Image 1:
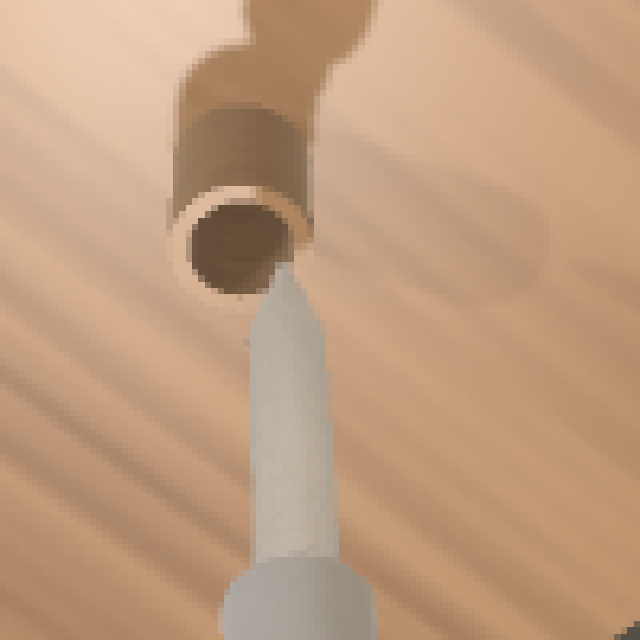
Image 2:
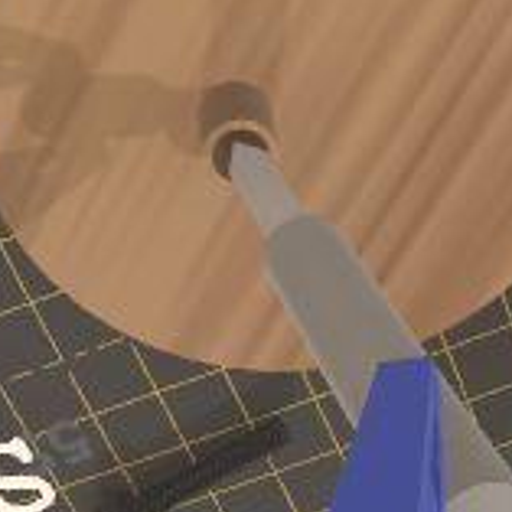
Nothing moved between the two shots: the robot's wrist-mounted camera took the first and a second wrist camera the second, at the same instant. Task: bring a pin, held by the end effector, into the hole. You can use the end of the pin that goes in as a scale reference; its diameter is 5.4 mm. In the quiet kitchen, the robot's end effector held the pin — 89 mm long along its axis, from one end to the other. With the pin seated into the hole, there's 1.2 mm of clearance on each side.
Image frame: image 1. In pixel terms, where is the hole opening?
(241, 249)
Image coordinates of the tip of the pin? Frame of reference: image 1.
(283, 266)
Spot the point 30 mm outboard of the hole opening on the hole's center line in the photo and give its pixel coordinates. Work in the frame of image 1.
(243, 476)
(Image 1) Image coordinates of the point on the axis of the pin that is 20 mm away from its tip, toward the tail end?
(291, 455)
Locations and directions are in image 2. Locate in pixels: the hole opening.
(240, 156)
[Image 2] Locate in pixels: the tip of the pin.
(236, 144)
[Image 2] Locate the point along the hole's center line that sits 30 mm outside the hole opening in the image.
(256, 264)
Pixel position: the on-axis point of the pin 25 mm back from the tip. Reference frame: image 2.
(283, 221)
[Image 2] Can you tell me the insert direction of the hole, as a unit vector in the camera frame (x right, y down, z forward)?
[-0.19, -0.37, 0.91]
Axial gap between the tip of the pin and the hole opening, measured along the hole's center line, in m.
0.0028 m
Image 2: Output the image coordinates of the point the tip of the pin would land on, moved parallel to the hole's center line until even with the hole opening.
(235, 136)
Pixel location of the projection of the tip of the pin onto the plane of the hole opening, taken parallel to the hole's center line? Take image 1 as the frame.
(282, 248)
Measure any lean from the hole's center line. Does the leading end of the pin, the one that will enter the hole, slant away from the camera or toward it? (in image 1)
toward
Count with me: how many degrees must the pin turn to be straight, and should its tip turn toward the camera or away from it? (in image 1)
10 degrees, away from the camera.
